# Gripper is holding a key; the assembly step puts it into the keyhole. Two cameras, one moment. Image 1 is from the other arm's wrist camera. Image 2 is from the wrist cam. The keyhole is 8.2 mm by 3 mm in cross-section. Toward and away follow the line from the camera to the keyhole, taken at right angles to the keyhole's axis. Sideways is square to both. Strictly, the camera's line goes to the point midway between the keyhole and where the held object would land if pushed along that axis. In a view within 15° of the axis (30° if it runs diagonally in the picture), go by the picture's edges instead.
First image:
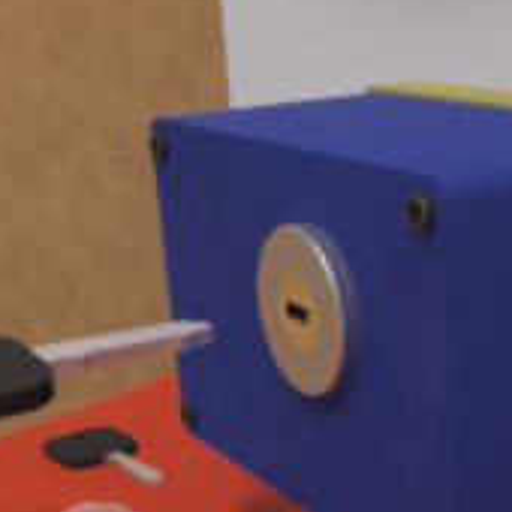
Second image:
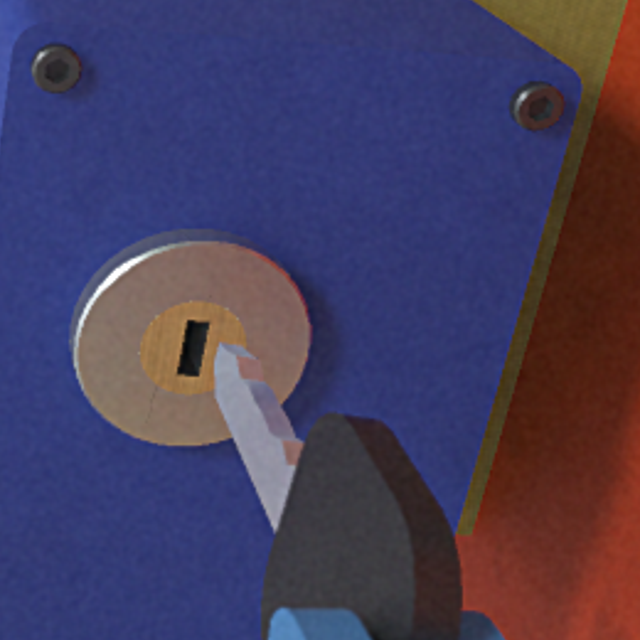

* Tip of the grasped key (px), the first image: [209, 332]
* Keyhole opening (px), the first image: [297, 312]
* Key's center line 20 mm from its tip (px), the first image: [91, 354]
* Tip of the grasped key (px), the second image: [228, 353]
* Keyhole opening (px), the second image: [193, 348]
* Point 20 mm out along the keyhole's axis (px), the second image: [234, 438]
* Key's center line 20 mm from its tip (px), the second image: [277, 454]
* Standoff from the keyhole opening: 22.9 mm
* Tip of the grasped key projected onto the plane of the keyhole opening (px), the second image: [181, 258]
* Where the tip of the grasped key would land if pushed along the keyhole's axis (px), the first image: [332, 306]
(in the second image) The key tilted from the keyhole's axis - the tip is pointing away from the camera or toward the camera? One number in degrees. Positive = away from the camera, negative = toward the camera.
+3
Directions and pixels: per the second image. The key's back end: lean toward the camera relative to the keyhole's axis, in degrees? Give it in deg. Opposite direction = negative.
+3
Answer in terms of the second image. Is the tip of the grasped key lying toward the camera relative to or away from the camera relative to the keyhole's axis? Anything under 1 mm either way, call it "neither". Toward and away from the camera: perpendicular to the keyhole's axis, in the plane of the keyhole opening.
Toward
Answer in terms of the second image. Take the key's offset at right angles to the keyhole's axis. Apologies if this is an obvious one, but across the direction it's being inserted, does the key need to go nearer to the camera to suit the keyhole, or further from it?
further
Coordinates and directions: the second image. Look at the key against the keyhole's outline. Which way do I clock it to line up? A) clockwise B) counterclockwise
B
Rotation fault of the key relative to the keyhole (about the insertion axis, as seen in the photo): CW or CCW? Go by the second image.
CW
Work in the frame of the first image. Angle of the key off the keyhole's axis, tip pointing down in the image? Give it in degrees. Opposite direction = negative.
+1
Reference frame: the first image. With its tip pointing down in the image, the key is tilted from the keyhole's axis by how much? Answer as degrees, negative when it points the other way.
+1
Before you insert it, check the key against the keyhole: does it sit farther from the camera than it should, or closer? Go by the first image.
Closer
